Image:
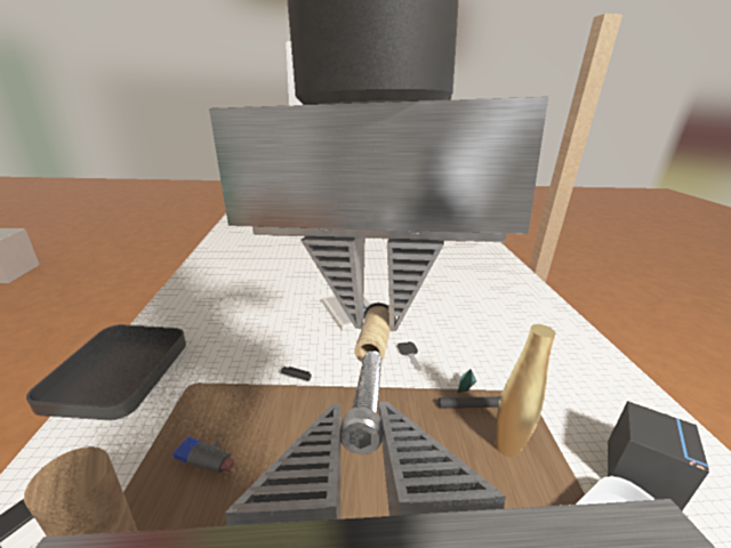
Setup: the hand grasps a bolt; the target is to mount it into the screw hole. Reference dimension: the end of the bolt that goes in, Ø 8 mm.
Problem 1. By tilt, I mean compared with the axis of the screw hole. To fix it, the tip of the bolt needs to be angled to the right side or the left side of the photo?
It needs to be angled to the right side.
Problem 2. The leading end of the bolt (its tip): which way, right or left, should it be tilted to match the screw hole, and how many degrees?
Right, 3°
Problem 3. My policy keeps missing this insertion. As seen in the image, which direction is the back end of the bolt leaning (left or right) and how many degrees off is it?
Right, 3 degrees
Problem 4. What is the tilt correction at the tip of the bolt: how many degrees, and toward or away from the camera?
8° toward the camera
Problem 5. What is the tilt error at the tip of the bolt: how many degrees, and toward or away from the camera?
8° away from the camera
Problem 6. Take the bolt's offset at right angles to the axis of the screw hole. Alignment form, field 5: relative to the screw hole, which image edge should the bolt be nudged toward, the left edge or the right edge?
Left edge
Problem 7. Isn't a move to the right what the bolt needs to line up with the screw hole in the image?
No
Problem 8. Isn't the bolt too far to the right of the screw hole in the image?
Yes
